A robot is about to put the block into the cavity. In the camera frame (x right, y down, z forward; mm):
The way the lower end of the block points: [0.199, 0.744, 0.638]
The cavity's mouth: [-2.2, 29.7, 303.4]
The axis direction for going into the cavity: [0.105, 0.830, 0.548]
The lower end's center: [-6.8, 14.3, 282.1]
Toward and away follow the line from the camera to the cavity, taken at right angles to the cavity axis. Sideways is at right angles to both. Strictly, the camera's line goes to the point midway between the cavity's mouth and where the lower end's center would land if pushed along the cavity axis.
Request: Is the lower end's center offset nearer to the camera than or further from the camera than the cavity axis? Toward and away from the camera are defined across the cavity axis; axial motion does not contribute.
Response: Nearer
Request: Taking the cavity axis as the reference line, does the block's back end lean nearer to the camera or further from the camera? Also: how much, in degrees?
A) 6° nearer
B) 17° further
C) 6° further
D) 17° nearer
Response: A
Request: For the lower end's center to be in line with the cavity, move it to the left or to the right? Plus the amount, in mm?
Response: 2.9 mm right
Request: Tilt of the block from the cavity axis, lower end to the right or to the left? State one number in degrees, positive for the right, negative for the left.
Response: 6
